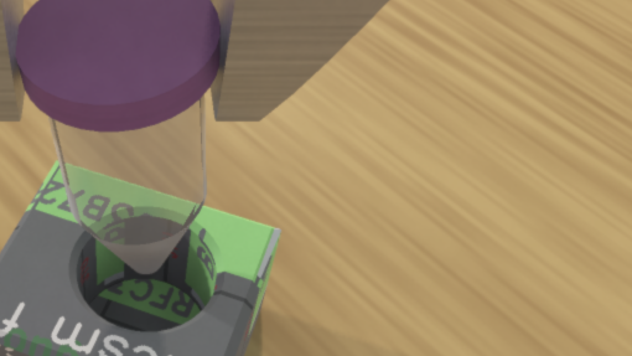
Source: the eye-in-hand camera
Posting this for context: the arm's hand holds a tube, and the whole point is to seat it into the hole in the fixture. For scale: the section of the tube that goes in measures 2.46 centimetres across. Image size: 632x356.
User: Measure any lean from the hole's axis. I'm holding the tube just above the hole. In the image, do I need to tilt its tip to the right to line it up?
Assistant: No
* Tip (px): (146, 261)
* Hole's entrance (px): (146, 266)
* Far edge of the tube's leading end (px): (147, 248)
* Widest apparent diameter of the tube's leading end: 31 px
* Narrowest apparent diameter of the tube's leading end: 25 px
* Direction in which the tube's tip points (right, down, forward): [0.10, 0.60, 0.80]
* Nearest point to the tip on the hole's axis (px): (146, 261)
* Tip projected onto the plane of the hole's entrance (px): (146, 266)
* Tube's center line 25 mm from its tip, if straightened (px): (150, 177)
